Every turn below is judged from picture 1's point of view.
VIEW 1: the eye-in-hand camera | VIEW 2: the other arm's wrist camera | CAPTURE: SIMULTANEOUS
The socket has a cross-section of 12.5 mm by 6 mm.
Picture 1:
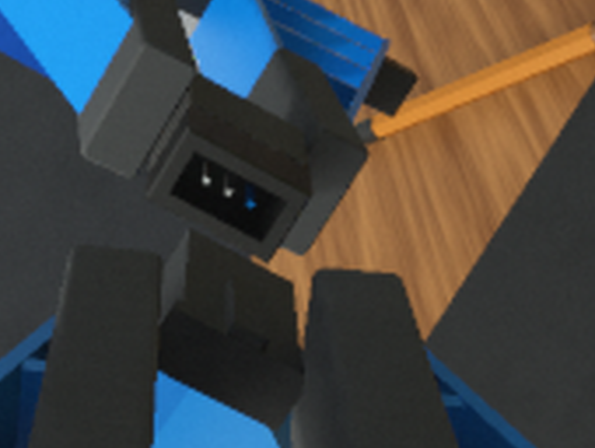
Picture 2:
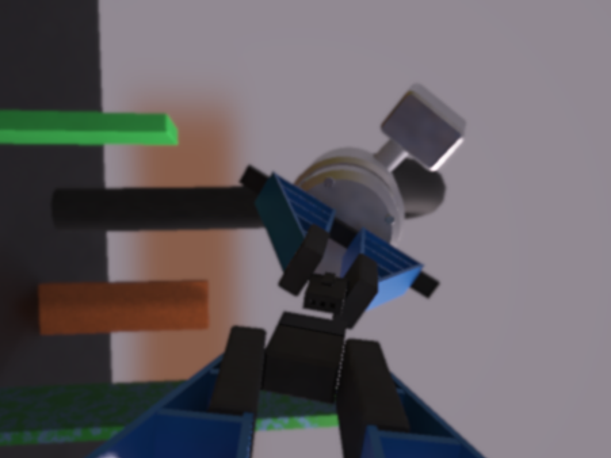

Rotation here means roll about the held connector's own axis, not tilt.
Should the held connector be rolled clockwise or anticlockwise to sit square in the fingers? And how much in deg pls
24° anticlockwise
